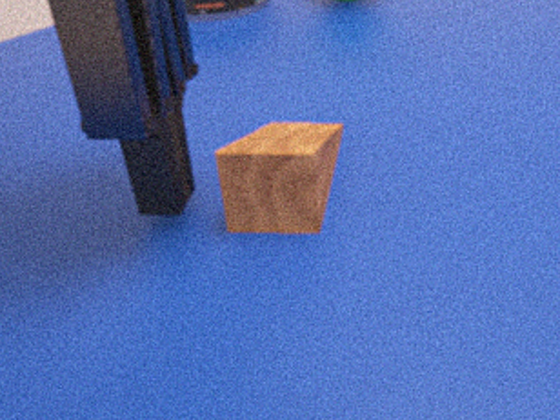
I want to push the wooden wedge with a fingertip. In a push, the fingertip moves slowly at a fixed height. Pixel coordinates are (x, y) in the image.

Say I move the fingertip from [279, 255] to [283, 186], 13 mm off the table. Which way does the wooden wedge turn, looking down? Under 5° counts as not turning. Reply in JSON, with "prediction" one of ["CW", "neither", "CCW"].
{"prediction": "neither"}
